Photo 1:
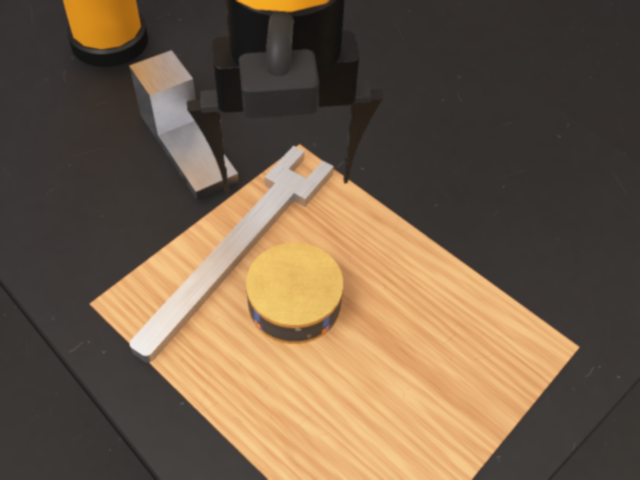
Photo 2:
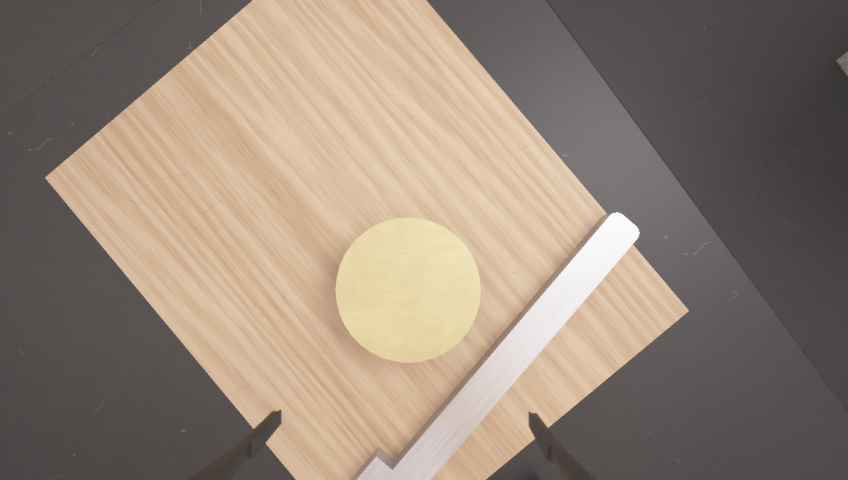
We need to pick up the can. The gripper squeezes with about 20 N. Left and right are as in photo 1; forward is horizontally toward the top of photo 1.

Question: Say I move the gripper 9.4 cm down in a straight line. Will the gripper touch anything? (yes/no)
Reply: no
